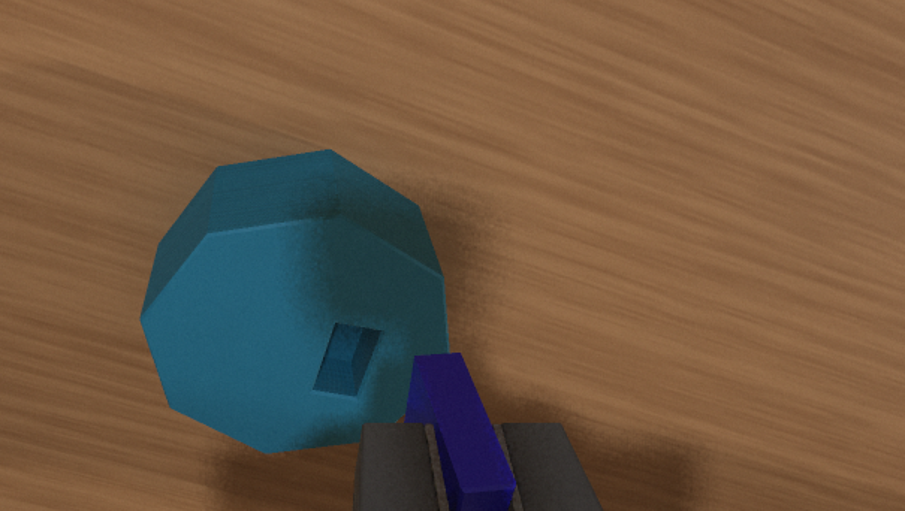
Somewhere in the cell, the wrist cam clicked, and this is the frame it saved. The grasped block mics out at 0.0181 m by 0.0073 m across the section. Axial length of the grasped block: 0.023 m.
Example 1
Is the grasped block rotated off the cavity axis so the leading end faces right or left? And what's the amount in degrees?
Left, 4.6°
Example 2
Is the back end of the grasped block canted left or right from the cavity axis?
Right
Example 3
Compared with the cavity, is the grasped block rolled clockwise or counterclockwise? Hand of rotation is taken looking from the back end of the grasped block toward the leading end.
Counterclockwise
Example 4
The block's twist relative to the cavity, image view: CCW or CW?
CCW
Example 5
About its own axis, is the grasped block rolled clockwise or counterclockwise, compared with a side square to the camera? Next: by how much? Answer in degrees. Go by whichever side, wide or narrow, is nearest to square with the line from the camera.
Clockwise, 19.8°
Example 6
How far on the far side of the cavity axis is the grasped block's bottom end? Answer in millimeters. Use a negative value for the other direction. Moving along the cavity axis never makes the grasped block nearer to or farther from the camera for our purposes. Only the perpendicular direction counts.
-32.8
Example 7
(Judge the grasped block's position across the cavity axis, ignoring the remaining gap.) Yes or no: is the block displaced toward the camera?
Yes
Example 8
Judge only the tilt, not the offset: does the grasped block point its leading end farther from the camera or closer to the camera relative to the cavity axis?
Closer
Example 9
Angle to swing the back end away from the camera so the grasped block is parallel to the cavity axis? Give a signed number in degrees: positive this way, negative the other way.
-4.7
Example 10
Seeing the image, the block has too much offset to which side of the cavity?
The right
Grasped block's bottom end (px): (429, 391)
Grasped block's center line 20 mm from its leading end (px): (471, 509)
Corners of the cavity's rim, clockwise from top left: (335, 324), (382, 332), (356, 399), (312, 391)
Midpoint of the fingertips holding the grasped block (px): (453, 450)
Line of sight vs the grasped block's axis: 52.8°
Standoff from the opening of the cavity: 42.3 mm
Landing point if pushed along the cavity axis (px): (390, 241)
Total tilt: 6.6°
